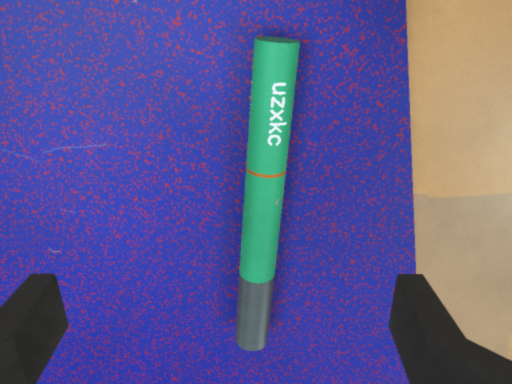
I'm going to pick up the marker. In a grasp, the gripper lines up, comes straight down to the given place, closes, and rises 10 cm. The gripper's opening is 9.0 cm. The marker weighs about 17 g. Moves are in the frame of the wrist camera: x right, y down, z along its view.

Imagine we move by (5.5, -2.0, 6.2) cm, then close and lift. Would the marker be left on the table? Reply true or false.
true

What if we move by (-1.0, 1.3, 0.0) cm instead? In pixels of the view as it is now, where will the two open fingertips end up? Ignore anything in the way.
(27, 349) and (356, 351)
